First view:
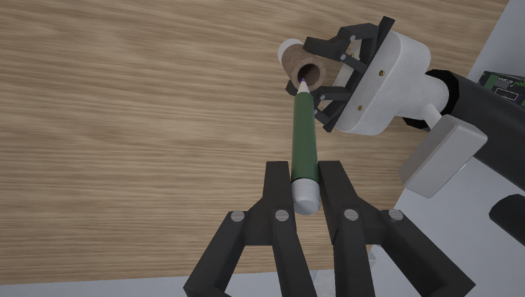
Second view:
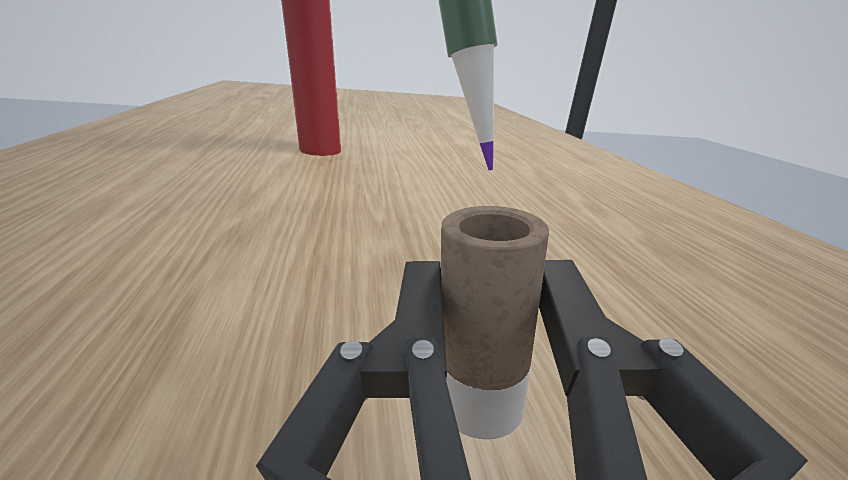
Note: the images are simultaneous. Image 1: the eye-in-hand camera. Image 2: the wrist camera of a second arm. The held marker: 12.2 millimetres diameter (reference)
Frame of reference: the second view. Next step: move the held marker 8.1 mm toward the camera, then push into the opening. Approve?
No. Tilt the held marker's back end 12° right and 9° toward the camera, pivoting on its leading end. Then make that move, and push it straight in.
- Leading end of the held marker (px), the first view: [303, 78]
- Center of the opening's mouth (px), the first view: [309, 75]
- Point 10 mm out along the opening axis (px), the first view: [312, 80]
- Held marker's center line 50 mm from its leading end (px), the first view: [303, 119]
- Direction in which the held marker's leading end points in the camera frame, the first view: [0.12, -0.67, 0.73]
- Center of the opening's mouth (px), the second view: [494, 224]
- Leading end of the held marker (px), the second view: [490, 170]
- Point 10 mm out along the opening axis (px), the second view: [497, 186]
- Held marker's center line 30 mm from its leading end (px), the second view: [471, 47]
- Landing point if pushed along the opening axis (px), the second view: [488, 212]
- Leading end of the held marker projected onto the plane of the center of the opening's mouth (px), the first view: [299, 73]
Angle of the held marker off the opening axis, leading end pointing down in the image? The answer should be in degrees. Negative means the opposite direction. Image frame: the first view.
-6
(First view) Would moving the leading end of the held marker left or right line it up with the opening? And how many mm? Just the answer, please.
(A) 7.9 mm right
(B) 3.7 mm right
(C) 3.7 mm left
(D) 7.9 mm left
A
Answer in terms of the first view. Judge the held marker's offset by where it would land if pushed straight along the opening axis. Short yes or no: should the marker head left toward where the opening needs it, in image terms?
No
